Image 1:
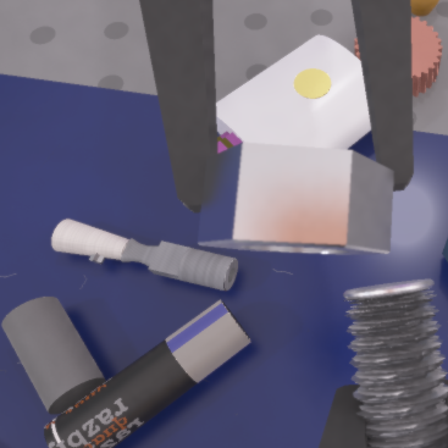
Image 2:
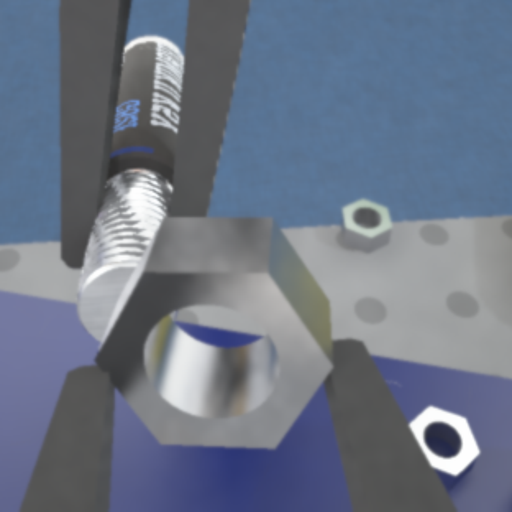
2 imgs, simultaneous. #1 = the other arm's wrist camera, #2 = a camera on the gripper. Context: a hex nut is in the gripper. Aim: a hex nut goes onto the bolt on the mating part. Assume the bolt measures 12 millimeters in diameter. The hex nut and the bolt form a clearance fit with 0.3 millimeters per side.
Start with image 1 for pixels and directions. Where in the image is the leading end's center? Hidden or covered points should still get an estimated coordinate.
(296, 249)
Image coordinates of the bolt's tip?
(388, 284)
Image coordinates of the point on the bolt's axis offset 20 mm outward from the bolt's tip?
(369, 132)
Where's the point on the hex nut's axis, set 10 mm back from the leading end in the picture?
(302, 166)
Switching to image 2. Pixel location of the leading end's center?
(223, 297)
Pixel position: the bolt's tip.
(127, 308)
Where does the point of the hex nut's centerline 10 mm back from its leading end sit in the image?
(211, 362)
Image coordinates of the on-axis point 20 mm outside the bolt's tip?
(114, 443)
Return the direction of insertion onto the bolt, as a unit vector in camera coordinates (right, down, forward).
[-0.07, -0.31, 0.95]
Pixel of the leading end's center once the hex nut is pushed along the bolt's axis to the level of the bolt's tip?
(219, 268)
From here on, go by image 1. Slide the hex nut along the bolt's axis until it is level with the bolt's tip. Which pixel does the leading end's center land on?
(300, 298)
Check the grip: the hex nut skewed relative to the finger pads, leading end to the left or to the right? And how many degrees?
Left, 10.0°
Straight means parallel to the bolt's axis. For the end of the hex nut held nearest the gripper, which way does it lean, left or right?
right
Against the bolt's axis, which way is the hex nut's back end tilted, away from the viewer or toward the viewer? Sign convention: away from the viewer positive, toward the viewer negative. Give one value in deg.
0.9
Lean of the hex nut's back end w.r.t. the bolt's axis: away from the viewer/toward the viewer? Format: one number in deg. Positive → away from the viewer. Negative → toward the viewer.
0.9
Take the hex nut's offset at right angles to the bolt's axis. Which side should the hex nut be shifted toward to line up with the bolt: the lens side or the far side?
the far side
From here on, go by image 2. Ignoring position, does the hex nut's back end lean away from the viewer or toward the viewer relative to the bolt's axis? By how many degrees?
Away, 1.4°
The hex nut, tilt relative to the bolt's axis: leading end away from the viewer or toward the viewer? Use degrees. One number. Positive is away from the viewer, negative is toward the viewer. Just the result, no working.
-1.4
